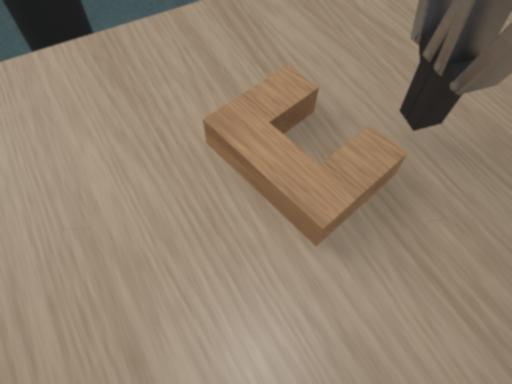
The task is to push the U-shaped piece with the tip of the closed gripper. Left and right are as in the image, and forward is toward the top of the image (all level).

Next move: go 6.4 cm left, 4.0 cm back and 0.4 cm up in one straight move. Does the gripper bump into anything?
Yes.
